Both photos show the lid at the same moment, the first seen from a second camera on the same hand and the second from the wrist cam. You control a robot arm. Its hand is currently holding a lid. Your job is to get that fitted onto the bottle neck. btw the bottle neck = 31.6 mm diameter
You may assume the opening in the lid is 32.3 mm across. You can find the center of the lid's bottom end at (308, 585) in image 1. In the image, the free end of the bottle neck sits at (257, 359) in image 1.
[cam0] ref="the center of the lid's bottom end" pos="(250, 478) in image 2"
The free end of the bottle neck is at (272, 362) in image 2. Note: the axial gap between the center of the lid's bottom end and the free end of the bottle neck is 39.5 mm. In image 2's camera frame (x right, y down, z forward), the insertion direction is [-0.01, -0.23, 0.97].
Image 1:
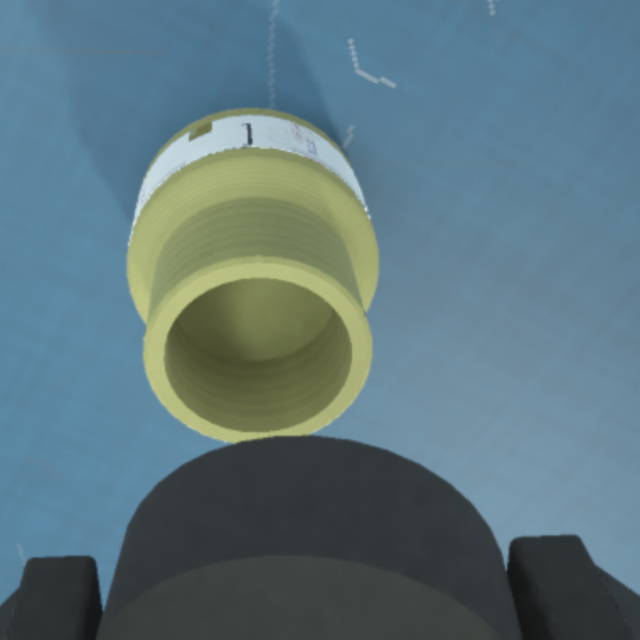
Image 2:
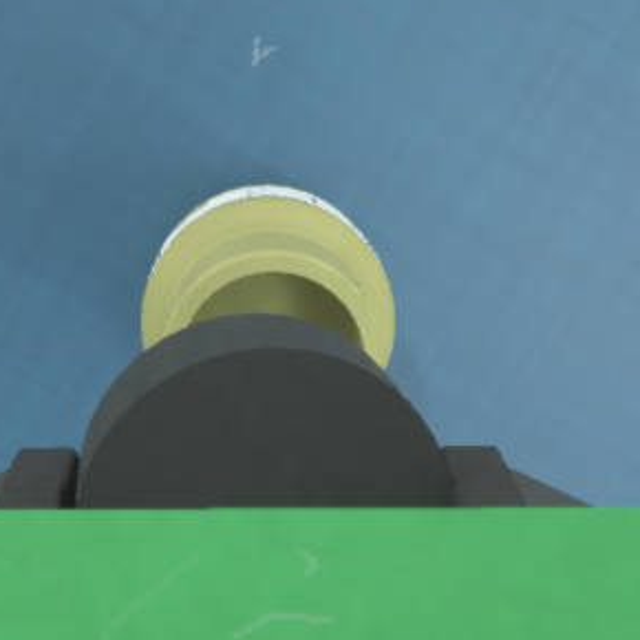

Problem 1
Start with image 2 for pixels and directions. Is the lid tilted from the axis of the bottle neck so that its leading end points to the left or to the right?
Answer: left

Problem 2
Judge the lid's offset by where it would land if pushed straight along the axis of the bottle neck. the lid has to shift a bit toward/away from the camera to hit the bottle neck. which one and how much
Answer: toward, 2 mm

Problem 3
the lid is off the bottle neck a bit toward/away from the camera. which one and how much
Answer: away, 2 mm

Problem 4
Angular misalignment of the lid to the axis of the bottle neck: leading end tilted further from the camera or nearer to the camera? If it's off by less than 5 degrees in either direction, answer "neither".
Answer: neither

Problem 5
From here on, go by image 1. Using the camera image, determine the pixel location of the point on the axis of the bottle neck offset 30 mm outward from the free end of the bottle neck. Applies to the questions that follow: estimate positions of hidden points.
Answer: (267, 527)

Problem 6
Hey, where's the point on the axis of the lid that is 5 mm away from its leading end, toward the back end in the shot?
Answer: (307, 630)

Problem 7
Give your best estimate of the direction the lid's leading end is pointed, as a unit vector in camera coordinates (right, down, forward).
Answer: [0.11, -0.44, 0.89]

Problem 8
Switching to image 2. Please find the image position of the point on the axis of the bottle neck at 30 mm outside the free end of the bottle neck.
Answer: (280, 429)

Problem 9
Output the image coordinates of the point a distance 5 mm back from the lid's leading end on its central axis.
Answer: (256, 496)

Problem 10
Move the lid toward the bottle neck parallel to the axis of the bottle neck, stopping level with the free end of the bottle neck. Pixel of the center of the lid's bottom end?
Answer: (247, 378)

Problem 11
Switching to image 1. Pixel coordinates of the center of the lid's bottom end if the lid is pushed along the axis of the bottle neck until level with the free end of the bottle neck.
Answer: (283, 344)

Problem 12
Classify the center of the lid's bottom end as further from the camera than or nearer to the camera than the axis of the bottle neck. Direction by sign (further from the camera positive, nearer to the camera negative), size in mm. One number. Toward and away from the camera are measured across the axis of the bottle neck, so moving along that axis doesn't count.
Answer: -2

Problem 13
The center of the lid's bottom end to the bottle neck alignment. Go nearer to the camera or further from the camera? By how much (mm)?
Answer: further, 2 mm

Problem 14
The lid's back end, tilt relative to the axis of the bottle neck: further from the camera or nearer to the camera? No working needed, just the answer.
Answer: nearer
